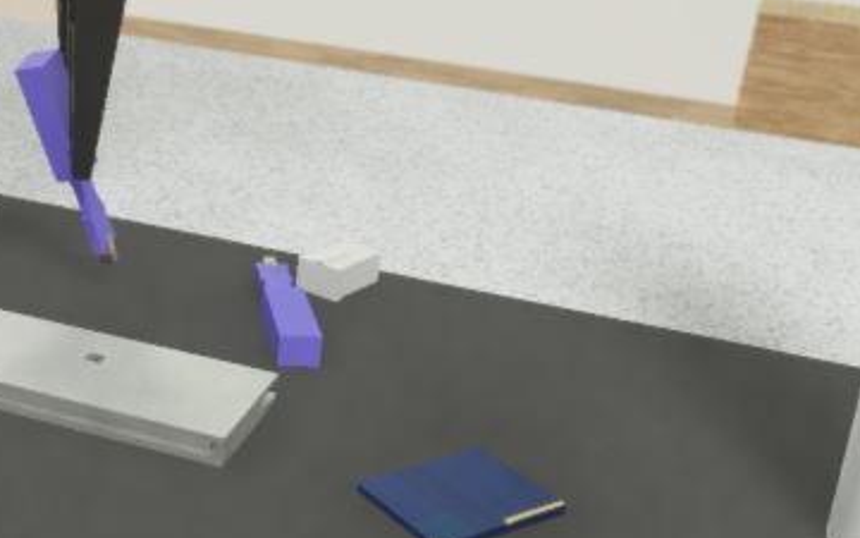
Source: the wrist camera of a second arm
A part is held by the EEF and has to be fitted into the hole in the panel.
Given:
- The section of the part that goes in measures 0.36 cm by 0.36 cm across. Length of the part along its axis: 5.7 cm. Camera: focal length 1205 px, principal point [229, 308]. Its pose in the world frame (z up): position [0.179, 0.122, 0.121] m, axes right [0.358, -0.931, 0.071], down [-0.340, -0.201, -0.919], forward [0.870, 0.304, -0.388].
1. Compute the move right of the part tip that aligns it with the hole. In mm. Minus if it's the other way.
-2.9

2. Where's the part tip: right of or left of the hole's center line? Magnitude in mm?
right, 2.9 mm

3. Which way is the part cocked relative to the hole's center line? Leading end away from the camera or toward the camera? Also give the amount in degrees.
away, 9°

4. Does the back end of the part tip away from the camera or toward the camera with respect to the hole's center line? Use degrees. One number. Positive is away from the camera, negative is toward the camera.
-9

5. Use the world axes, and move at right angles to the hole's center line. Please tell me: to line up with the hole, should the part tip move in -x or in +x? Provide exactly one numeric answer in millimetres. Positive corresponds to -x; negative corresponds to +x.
52.8

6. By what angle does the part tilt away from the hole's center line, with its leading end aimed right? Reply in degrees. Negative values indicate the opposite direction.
20

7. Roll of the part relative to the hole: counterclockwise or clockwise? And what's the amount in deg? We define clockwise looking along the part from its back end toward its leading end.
Can't tell exactly from this view: probably between 19° clockwise and 59° counterclockwise. A closer look or another angle would help.

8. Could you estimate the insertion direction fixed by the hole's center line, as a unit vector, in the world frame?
[0.00, 0.00, -1.00]

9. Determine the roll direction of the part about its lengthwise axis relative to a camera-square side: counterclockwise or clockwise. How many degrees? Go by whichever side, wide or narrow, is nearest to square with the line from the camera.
Hard to tell from this view: probably between 84° clockwise and 6° clockwise. A closer look or another angle would help.

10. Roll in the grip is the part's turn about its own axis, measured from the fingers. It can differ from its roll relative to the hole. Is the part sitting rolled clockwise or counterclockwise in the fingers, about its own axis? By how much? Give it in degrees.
Hard to tell from this view: probably between 90° clockwise and 12° clockwise. I'd look again from closer, or from another side.

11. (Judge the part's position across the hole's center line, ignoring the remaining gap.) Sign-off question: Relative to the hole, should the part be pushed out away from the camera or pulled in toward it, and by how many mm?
In toward the camera, 57.2 mm

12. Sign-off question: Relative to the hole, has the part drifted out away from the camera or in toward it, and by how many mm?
Out away from the camera, 57.2 mm

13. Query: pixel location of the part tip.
[110, 260]

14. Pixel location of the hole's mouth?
[95, 357]

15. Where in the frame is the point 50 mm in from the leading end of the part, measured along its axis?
[46, 87]

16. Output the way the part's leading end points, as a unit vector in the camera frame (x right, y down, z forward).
[0.26, 0.81, 0.53]

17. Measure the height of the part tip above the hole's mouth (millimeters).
0.9 mm

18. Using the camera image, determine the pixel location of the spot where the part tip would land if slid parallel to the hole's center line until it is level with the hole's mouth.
[110, 263]

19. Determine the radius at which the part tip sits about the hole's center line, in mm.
57.3 mm
